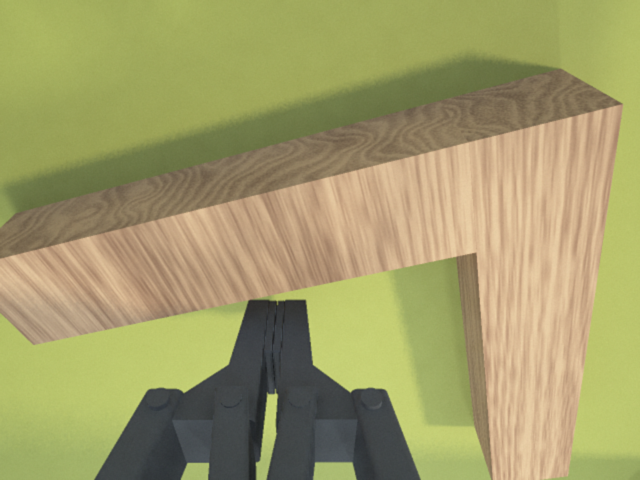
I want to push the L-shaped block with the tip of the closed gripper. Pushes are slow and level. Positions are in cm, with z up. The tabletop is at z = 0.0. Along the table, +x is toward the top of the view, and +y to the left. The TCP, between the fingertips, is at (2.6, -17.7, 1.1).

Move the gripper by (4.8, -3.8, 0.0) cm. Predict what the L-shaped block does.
It slides, and turns clockwise by about 20° (seen from above).

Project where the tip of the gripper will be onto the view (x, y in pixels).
(439, 168)
